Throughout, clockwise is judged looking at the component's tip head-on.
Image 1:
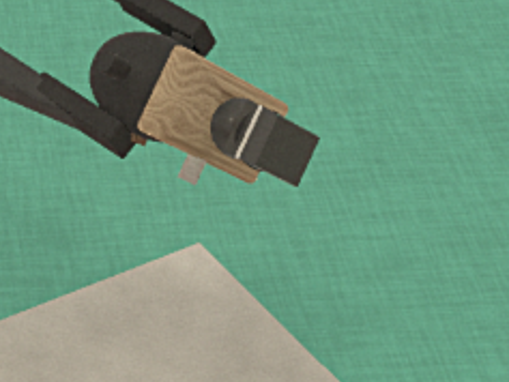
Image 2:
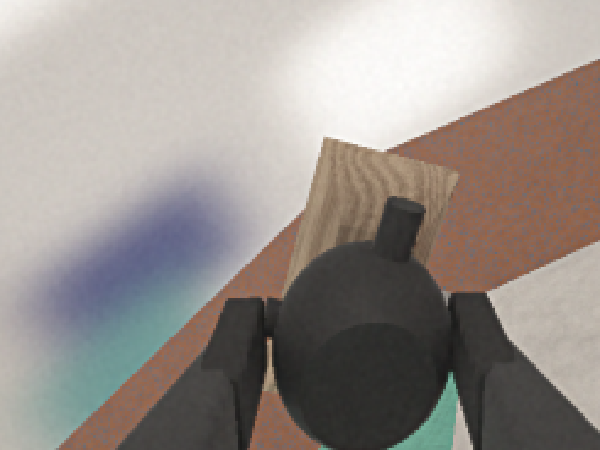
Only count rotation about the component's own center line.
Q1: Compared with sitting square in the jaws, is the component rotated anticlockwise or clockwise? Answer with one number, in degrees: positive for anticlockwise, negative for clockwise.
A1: 17.1
